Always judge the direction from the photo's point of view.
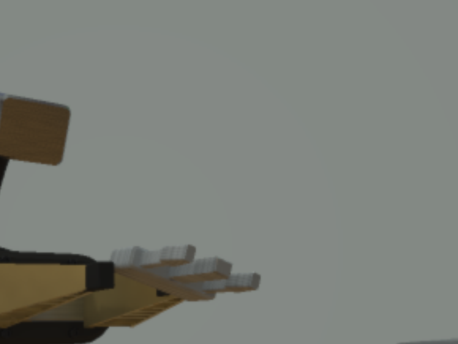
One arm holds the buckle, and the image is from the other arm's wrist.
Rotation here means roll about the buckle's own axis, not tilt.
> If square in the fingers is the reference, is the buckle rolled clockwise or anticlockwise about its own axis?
Clockwise
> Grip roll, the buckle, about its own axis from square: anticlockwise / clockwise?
Clockwise
